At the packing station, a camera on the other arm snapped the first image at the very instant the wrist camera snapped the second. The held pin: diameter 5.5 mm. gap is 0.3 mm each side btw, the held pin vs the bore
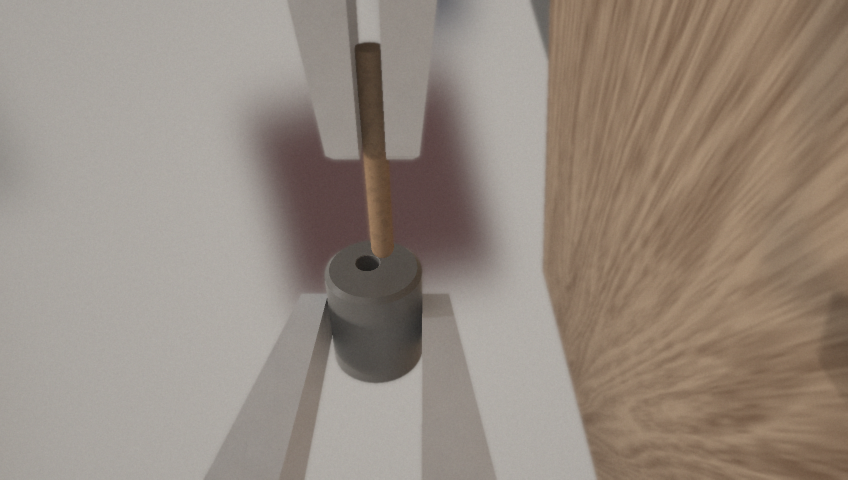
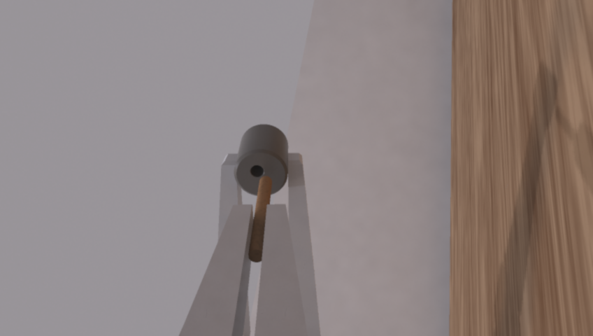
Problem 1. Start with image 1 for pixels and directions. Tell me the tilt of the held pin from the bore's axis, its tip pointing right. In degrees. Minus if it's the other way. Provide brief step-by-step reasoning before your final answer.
Tip at [383, 255]
50 mm back along its center line: [369, 58]
If it were straight, that would be at [372, 58]
The difference has a component of 3.6 px left
At about 5.13 px/mm, that's 3.6 / 5.13 = 0.7 mm
Its tail end leans asin(0.7 / 50) = 1° that way, so its tip points right
=> 1
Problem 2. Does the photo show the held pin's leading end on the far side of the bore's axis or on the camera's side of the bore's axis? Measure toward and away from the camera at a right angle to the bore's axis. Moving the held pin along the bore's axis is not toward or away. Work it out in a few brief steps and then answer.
Image 1: tip at [383, 255], bore at [367, 262]
Image 2: tip at [266, 179], bore at [257, 171]
Let g be the gap along the axis, d the offset away from image 1's camera, and s the offset to the right in image 1
s ≈ 3.9 mm
In image 1 it looks 1.5 mm out along the axis: 0.76 g + 0.65 d - 0.01 s = 1.5
In image 2 it looks 2.8 mm out along the axis: 0.49 g - 0.84 d - 0.24 s = 2.8
Solving: g = 3.9 mm, d = -2.2 mm
=> camera's side
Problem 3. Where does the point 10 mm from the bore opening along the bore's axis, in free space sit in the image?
[365, 231]
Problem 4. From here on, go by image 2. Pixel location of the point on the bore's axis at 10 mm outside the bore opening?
[255, 182]
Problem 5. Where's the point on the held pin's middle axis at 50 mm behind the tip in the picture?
[256, 251]
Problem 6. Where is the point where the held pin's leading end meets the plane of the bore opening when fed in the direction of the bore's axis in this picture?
[266, 174]
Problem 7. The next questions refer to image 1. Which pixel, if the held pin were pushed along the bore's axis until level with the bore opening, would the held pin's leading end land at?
[383, 267]
